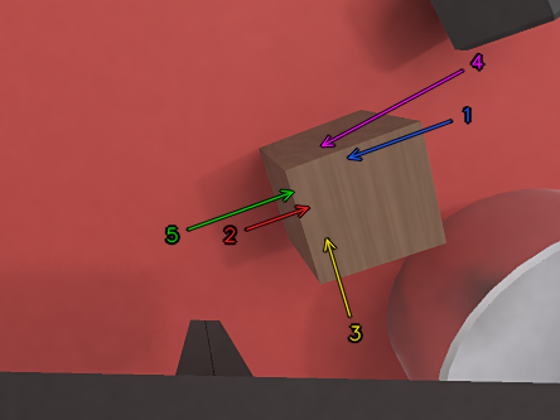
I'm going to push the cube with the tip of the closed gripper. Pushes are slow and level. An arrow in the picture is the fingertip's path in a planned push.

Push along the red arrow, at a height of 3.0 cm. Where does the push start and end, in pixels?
From (246, 229) to (307, 208)

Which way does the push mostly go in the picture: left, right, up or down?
right

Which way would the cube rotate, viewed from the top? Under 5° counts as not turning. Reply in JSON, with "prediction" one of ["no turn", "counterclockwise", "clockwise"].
{"prediction": "no turn"}
